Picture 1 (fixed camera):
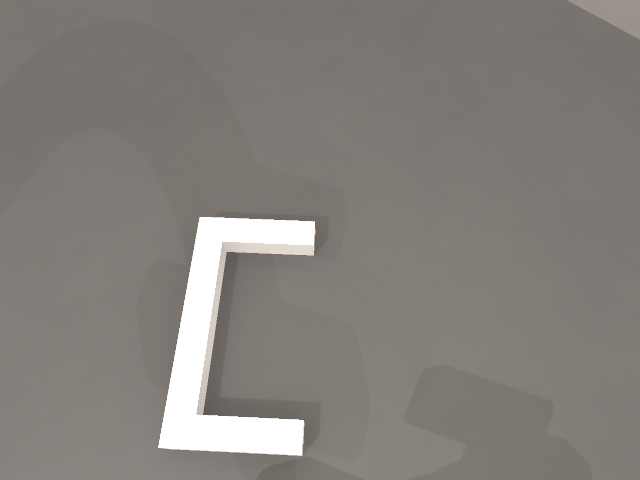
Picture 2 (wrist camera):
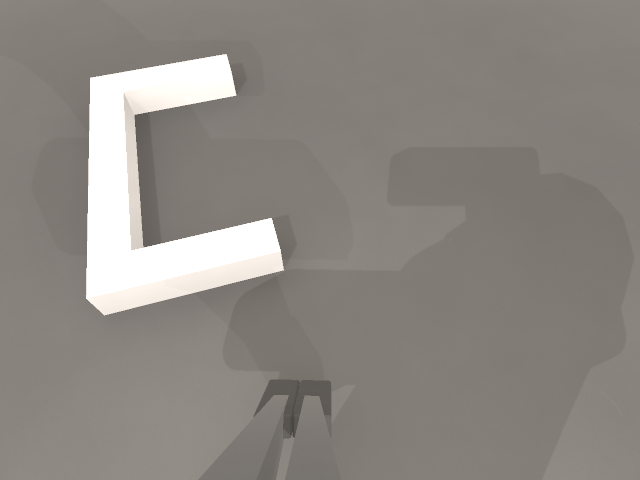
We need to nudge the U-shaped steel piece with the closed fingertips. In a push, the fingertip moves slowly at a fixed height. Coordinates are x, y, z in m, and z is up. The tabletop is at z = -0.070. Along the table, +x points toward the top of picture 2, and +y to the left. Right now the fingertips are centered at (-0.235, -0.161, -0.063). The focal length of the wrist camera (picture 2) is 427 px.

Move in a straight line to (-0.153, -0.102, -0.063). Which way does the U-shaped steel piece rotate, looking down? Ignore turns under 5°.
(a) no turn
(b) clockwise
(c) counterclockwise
a

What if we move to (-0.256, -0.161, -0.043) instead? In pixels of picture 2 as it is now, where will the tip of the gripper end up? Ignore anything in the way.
(294, 448)
